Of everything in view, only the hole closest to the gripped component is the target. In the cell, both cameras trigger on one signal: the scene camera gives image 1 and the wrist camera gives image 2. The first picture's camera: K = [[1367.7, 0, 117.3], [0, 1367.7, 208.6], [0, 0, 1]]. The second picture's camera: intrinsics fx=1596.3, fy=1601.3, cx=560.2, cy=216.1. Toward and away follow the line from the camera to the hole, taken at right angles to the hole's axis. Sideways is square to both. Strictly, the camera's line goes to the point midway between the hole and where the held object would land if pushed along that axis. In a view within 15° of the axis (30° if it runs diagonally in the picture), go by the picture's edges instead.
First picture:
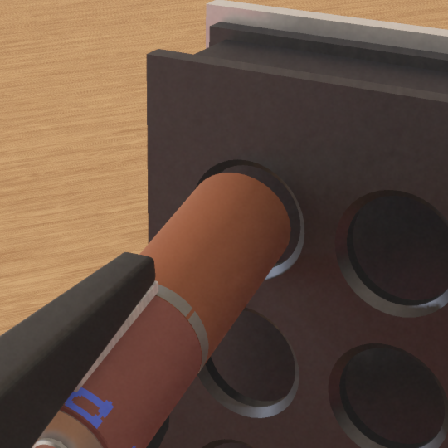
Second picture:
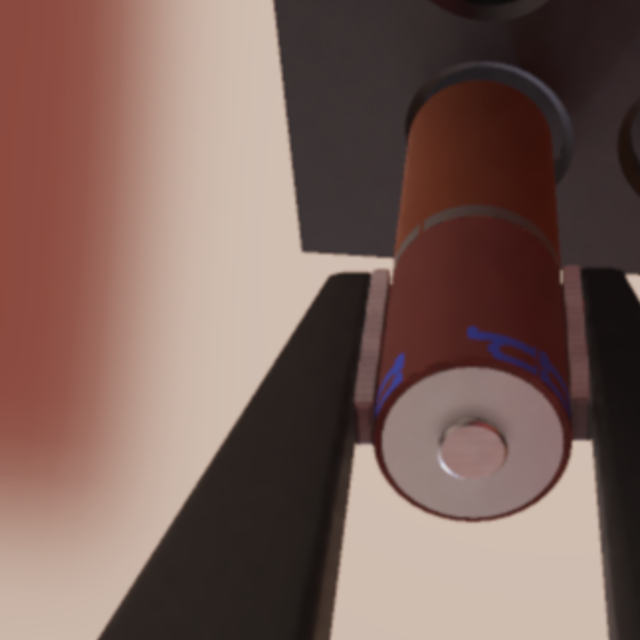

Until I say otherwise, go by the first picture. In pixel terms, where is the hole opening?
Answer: (246, 220)
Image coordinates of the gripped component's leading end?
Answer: (240, 219)
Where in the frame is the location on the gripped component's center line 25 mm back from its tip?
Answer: (179, 297)
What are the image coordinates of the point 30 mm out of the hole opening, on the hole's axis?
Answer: (153, 284)
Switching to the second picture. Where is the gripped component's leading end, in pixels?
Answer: (480, 145)
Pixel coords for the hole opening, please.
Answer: (489, 137)
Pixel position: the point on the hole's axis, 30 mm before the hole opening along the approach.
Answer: (446, 272)
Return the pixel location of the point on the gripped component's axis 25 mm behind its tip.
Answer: (478, 238)
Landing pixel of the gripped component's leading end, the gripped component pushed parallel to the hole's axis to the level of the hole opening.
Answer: (482, 138)
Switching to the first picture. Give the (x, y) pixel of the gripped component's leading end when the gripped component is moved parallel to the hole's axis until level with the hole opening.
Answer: (245, 215)
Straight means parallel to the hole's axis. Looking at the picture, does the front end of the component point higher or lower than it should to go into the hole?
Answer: higher
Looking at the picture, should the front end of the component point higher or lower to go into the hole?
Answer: lower
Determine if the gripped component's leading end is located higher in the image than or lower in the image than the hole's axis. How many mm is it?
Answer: 1 mm higher
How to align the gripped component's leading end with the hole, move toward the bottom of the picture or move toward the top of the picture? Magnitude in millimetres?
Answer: 1 mm down
